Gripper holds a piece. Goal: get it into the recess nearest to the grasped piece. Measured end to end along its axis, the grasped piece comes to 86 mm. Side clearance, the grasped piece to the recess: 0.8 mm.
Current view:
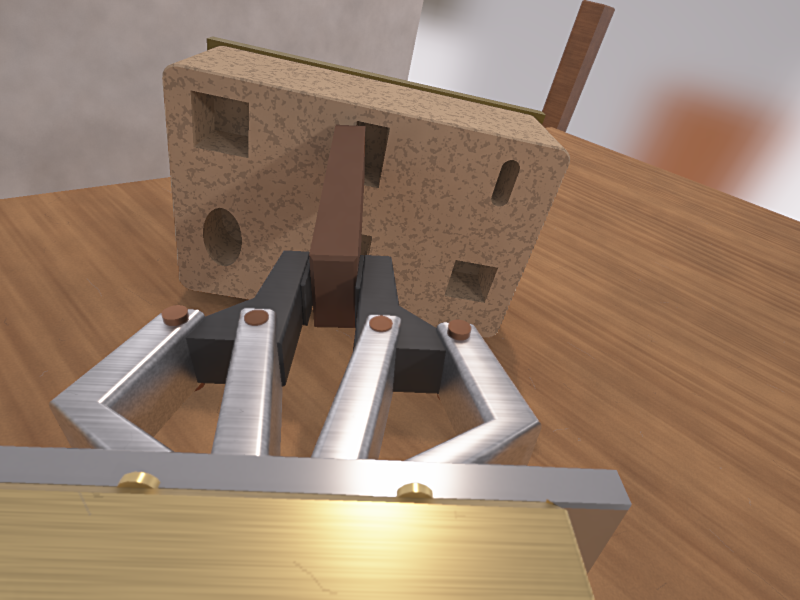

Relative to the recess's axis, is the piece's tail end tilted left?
No

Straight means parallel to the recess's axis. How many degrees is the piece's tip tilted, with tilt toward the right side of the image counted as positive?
-3°

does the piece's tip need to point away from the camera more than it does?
yes

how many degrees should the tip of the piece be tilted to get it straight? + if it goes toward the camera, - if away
-4°

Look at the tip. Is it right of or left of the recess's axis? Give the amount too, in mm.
7 mm left

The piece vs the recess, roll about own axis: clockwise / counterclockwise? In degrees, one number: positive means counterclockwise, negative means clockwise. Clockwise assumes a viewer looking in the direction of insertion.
+8

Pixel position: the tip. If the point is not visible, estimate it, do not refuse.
(350, 153)

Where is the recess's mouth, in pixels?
(368, 155)

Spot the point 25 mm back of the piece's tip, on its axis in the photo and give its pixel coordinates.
(347, 183)

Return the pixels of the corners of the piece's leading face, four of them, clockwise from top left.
(338, 126), (362, 127), (362, 179), (339, 178)

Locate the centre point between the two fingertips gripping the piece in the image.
(337, 273)

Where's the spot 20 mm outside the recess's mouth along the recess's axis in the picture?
(365, 174)

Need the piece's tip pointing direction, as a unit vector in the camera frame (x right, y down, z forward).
[-0.04, -0.64, 0.77]

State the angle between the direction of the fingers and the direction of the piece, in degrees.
5

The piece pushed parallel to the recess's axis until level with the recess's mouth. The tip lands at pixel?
(350, 153)

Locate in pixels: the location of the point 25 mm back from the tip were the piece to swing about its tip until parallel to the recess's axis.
(344, 177)
